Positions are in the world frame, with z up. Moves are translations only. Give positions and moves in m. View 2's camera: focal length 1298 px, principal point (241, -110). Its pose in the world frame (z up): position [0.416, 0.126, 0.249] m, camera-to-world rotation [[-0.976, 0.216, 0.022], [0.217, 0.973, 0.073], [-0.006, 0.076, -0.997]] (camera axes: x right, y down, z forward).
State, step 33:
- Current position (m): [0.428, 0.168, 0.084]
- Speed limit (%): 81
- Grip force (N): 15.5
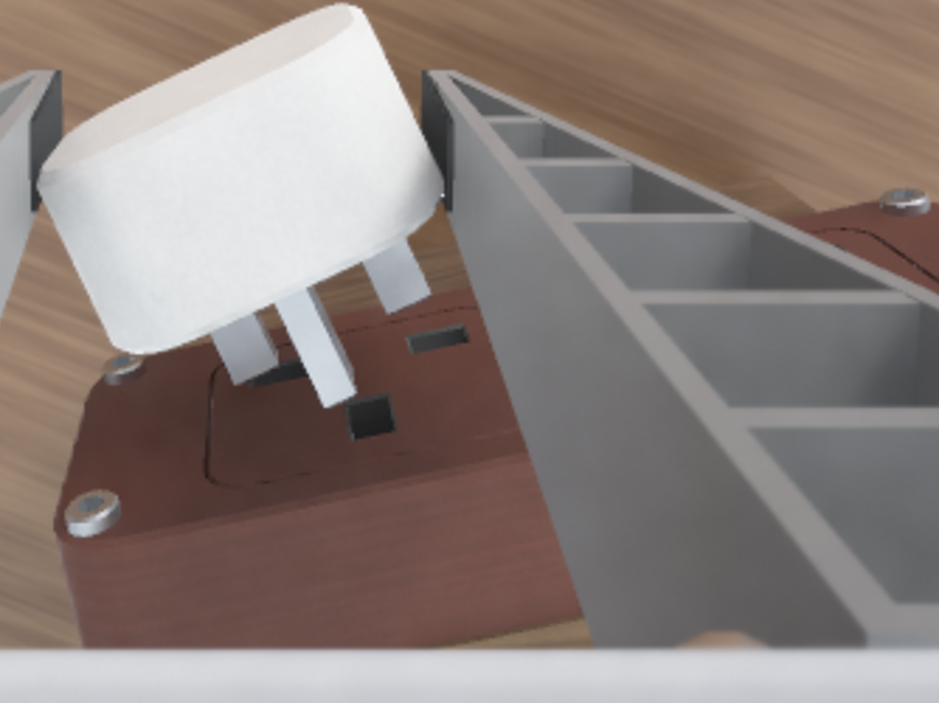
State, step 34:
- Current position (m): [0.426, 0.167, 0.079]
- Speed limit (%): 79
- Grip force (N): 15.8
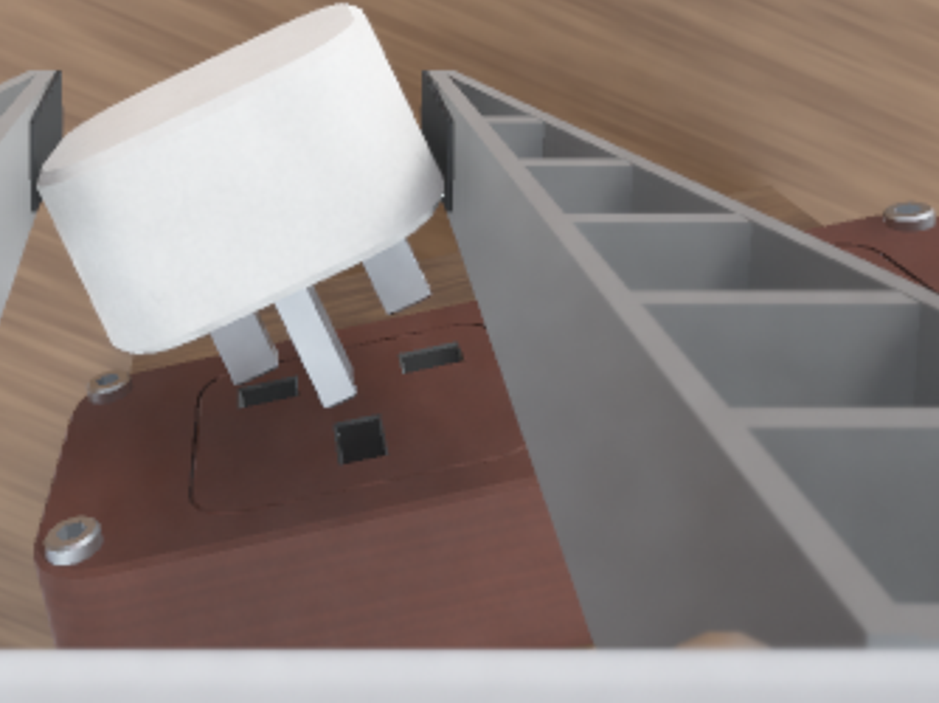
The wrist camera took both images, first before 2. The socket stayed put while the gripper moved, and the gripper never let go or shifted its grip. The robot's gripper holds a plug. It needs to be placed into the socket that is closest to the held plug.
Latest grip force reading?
15.8 N
